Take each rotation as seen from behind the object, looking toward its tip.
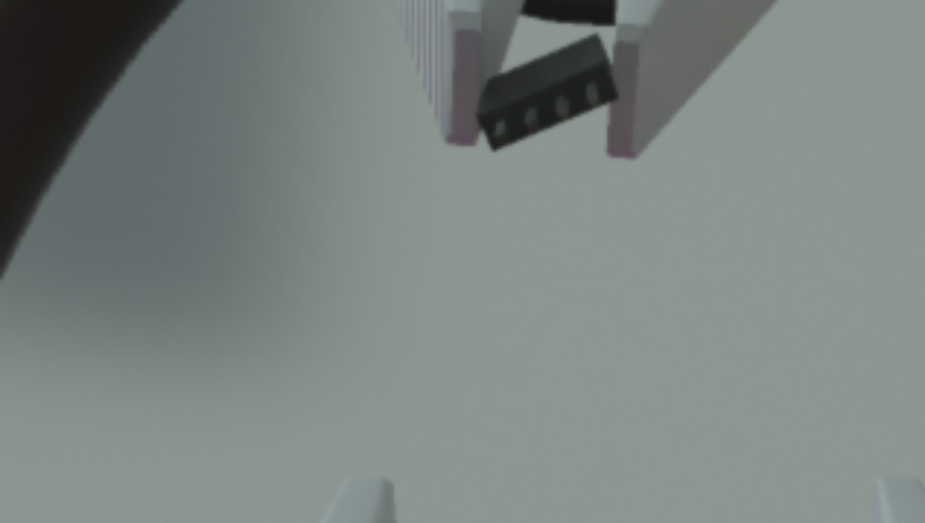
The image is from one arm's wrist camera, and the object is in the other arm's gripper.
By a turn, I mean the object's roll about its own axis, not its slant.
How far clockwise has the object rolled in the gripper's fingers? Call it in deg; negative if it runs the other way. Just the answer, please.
27

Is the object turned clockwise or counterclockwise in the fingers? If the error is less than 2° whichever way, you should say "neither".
Clockwise
